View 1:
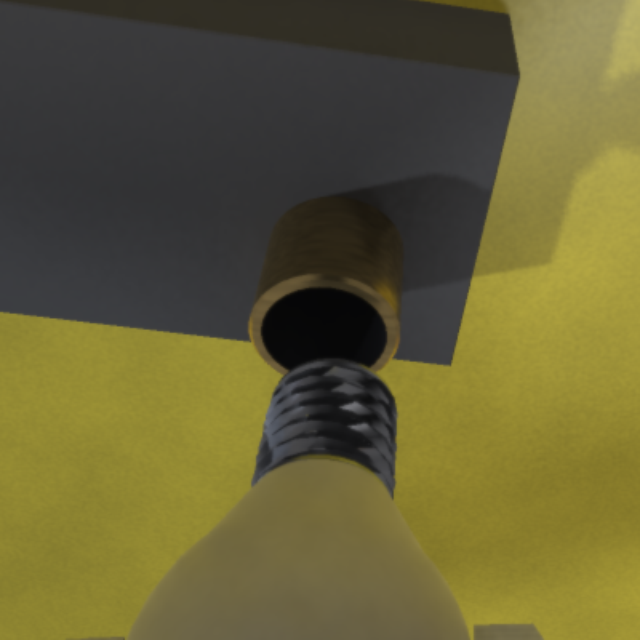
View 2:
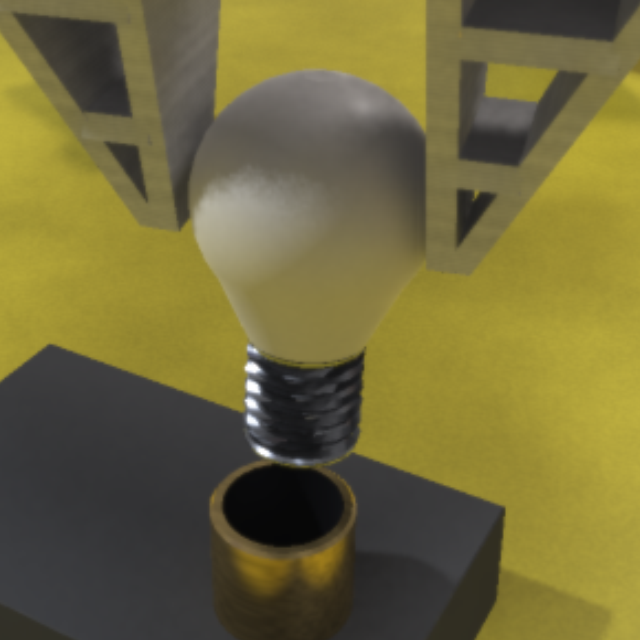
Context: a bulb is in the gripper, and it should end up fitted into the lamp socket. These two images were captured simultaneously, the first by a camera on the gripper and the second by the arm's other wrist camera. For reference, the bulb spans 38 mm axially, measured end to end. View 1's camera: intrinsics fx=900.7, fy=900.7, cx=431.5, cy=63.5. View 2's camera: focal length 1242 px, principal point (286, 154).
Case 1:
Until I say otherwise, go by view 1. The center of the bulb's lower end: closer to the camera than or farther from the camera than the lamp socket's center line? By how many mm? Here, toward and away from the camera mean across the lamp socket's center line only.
0.5 mm closer
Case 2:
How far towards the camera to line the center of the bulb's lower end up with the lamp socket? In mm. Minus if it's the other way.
-0.5
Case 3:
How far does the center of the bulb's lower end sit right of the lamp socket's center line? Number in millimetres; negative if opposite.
1.8
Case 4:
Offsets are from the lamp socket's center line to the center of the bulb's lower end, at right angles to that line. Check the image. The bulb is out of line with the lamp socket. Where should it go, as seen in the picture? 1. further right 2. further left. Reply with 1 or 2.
2
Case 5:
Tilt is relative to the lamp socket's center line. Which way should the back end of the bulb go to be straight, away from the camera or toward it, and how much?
Away from the camera, 6 degrees.
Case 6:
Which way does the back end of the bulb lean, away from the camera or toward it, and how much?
Toward the camera, 6 degrees.
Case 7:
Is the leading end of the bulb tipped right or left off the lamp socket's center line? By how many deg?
0°
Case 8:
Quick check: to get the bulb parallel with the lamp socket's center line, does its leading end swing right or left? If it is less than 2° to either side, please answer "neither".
neither
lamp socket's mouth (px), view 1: (324, 335)
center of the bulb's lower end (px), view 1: (333, 405)
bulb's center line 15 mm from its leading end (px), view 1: (316, 548)
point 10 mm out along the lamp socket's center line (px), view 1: (312, 415)
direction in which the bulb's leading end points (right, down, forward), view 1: [-0.01, -0.38, 0.92]
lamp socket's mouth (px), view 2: (283, 503)
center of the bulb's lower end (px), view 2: (300, 436)
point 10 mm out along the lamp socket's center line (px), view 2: (282, 426)
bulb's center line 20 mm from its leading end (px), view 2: (311, 257)
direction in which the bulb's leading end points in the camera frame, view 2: [-0.05, 0.94, 0.35]
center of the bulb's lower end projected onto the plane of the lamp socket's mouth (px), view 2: (300, 506)
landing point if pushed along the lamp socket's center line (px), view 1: (342, 333)
